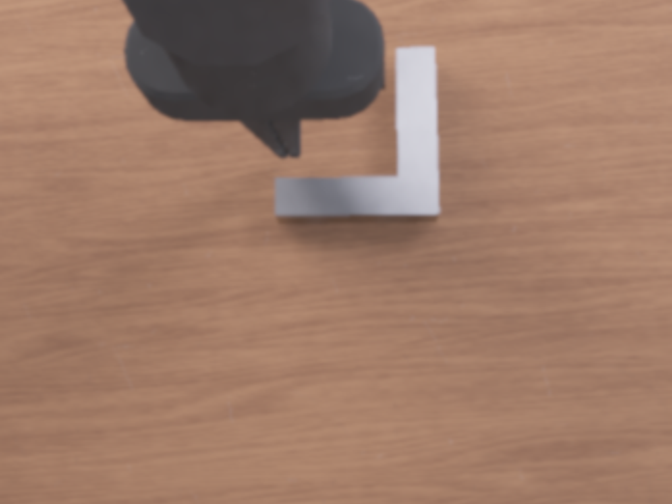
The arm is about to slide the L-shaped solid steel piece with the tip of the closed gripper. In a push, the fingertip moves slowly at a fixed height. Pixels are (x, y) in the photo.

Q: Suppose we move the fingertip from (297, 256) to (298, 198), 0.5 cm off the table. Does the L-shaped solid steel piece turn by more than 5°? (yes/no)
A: yes

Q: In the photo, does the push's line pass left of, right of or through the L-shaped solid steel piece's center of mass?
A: Left of it

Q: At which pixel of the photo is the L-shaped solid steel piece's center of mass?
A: (384, 161)

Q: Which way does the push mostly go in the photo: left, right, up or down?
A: up
